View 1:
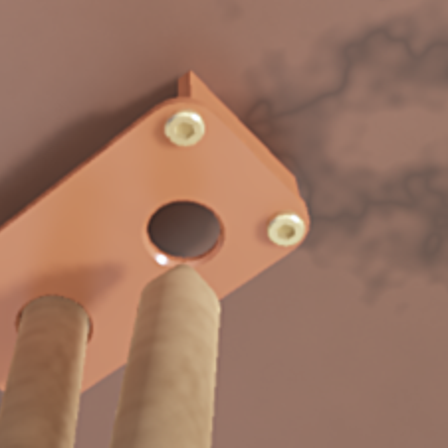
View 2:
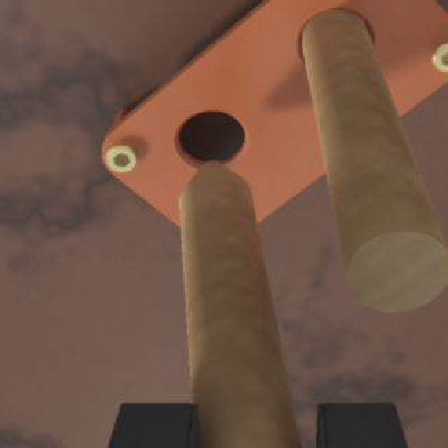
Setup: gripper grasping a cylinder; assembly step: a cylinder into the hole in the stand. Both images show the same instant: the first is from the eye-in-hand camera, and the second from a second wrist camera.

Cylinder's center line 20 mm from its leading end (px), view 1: (171, 359)
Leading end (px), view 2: (211, 169)
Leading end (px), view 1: (183, 274)
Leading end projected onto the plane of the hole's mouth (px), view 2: (212, 137)
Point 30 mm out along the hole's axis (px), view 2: (209, 252)
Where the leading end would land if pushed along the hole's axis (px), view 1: (182, 238)

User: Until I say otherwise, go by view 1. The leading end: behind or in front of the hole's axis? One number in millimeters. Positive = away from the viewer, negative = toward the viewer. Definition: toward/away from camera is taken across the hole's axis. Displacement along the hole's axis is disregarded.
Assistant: 1.0

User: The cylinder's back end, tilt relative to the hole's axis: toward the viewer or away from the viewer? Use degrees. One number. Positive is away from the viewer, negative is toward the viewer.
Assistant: -1
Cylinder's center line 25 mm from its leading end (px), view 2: (225, 272)
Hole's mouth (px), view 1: (183, 234)
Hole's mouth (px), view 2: (212, 141)
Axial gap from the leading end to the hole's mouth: 10.1 mm

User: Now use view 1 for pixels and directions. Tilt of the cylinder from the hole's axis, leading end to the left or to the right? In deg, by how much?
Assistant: Right, 6 deg

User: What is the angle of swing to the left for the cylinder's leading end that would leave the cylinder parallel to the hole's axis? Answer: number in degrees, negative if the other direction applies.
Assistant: 6

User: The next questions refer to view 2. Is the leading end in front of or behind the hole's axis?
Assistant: In front
